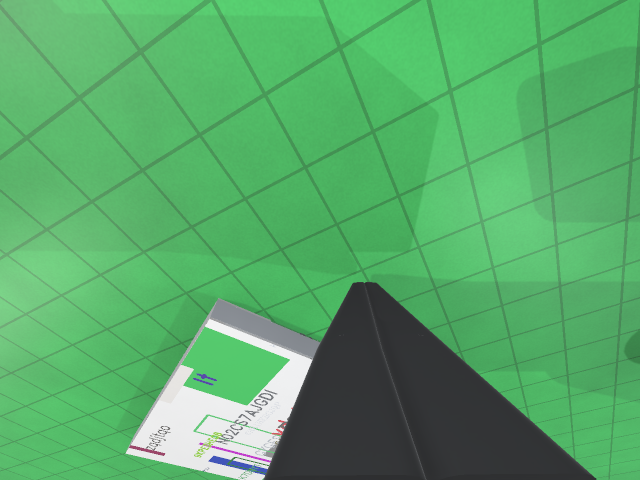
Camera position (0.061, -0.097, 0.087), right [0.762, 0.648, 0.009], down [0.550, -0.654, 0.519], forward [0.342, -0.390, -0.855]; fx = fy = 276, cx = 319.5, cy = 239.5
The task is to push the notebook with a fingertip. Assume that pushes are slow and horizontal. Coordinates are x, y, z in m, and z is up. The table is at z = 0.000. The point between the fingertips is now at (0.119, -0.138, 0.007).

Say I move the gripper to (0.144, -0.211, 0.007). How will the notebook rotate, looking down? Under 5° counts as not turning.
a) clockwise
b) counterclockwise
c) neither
a
